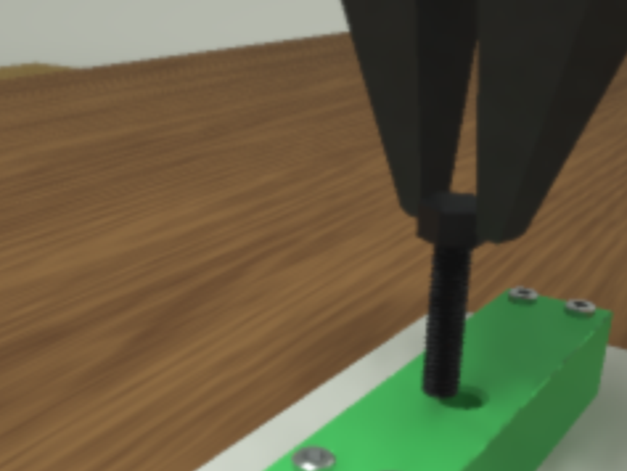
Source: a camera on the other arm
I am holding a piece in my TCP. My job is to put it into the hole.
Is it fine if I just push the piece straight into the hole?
Not yet. Shift the piece 3.5 mm right and 4.2 mm away from the camera. Then push it straight in.
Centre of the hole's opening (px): (461, 396)
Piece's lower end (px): (439, 391)
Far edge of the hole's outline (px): (462, 386)
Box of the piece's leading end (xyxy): [421, 383, 458, 399]
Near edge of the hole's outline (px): (460, 406)
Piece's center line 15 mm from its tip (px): (448, 299)
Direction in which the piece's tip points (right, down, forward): [-0.05, 0.86, 0.50]
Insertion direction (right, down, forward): [-0.05, 0.86, 0.50]
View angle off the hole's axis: 63.9 degrees
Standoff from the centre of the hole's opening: 2.6 mm
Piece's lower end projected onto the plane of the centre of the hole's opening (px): (438, 406)
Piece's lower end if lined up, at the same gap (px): (463, 381)
